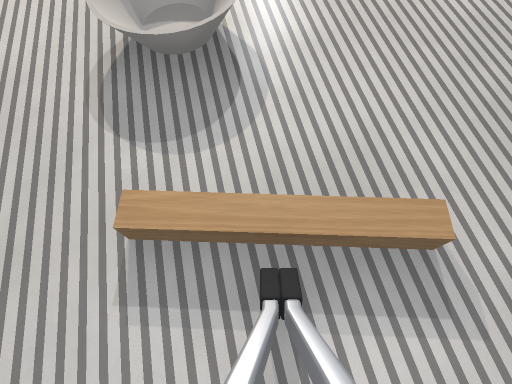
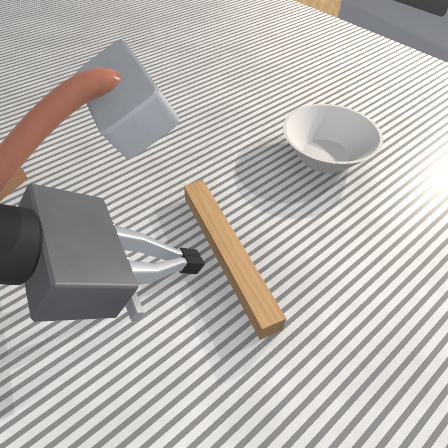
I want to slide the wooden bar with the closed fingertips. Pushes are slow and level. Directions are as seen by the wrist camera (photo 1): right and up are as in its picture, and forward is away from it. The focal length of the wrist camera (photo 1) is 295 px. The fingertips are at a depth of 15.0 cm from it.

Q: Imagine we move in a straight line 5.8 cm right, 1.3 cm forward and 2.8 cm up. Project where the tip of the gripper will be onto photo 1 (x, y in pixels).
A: (382, 221)

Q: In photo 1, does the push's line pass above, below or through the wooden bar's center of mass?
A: Below it

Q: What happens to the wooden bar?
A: It slides, and turns counterclockwise by about 10° (seen from above).

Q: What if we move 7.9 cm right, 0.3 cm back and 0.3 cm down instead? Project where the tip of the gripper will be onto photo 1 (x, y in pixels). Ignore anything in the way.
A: (437, 285)
